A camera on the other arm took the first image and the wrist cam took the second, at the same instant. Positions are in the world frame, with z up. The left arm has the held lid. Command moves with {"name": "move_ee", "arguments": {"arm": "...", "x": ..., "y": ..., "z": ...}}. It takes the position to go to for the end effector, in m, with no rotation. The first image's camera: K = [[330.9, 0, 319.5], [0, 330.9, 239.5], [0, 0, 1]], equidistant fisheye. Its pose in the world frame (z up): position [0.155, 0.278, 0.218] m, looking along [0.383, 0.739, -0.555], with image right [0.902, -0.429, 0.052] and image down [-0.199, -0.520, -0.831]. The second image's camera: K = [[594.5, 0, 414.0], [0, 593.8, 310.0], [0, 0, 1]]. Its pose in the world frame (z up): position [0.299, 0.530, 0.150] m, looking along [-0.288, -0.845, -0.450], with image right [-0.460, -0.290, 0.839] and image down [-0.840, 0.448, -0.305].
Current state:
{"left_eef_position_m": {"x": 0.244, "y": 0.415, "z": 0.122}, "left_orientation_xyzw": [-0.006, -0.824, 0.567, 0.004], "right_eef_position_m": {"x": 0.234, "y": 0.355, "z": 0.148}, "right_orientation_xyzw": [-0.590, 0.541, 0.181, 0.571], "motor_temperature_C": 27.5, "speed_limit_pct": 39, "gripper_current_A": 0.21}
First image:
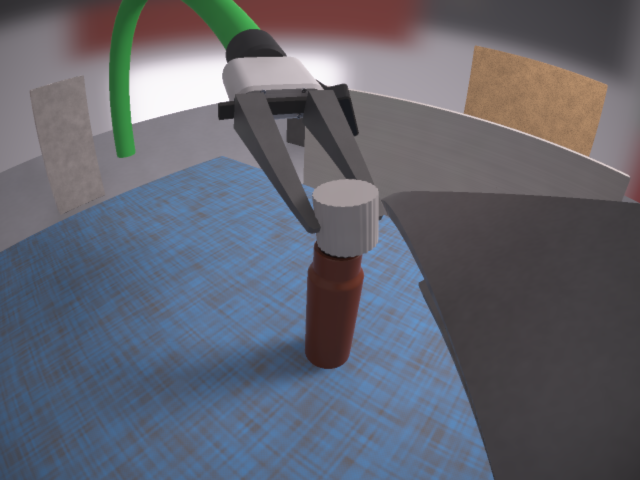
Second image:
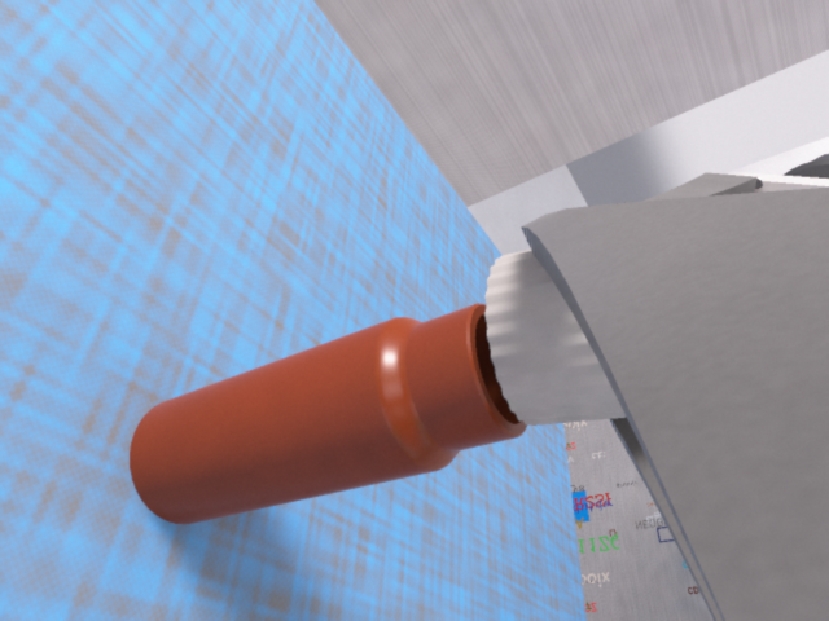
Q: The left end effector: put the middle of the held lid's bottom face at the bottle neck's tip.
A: {"name": "move_ee", "arguments": {"arm": "left", "x": 0.240, "y": 0.418, "z": 0.116}}
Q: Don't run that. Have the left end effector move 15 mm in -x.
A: {"name": "move_ee", "arguments": {"arm": "left", "x": 0.229, "y": 0.415, "z": 0.122}}
